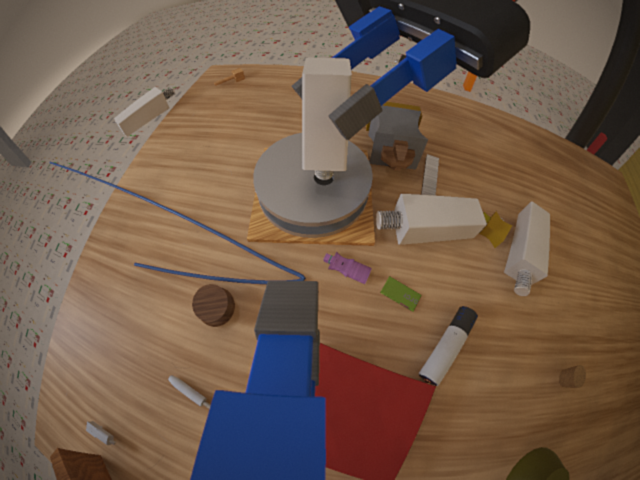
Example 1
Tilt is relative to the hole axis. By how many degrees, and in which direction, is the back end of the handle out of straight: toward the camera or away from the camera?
5°, away from the camera
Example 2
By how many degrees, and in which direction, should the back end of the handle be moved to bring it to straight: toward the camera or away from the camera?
5°, toward the camera
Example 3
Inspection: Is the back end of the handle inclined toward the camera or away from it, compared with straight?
The back end is inclined 5° away from the camera.
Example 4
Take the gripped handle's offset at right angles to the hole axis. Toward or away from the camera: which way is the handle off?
Away from the camera
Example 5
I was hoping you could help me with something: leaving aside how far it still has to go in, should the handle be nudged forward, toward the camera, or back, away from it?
forward
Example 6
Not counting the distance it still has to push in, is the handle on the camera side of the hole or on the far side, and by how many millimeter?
On the far side, 2 mm.
